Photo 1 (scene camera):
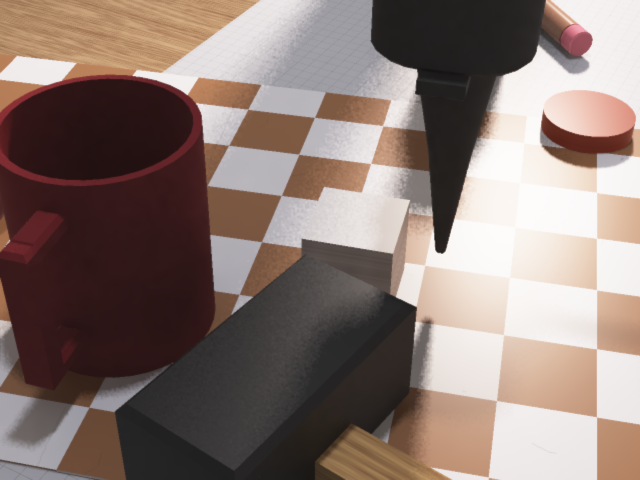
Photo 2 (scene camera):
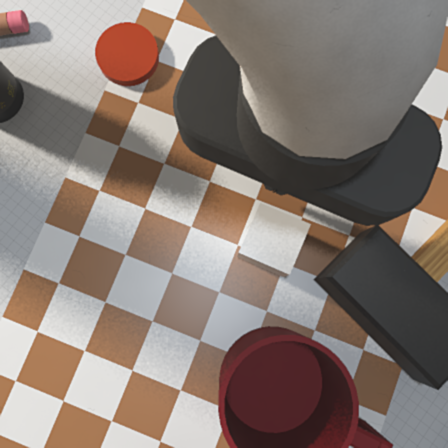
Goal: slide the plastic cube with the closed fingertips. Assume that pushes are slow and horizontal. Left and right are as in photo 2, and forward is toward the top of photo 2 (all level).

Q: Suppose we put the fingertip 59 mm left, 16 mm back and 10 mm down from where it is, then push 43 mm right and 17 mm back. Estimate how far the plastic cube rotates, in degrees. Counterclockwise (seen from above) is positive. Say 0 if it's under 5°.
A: 0
